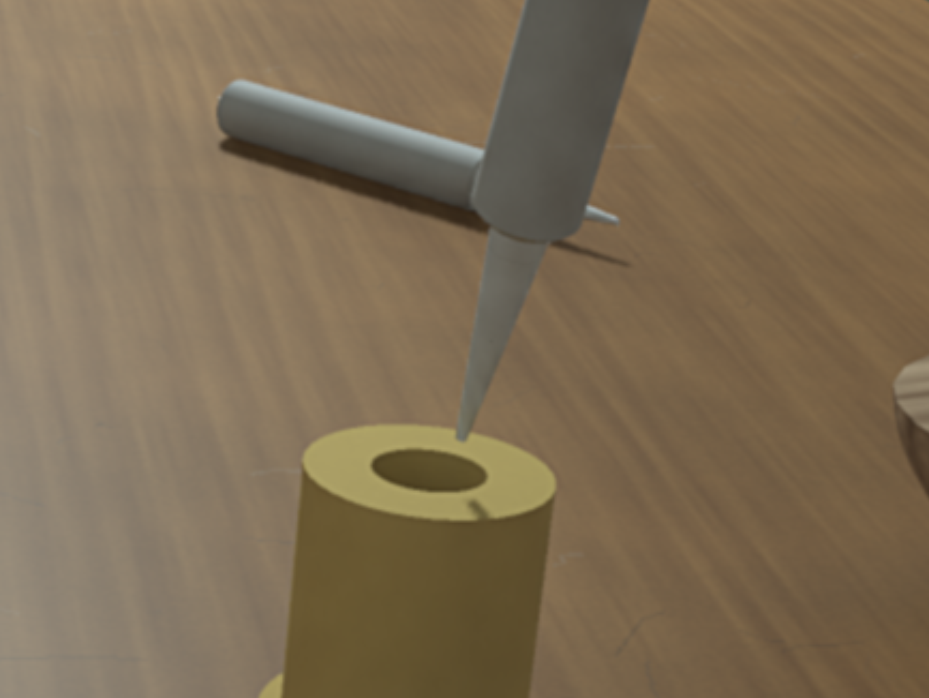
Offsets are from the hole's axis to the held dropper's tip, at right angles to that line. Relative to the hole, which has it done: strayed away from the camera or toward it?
toward
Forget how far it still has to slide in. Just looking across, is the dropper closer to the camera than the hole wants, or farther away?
closer
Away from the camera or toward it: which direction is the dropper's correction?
Away from the camera.
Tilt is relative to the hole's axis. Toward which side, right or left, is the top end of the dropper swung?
right
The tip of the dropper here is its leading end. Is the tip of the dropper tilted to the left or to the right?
The tip is tilted to the left.
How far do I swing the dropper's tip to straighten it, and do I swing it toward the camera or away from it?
16°, toward the camera
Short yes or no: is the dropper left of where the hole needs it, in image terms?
No
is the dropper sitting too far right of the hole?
yes
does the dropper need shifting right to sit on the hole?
no
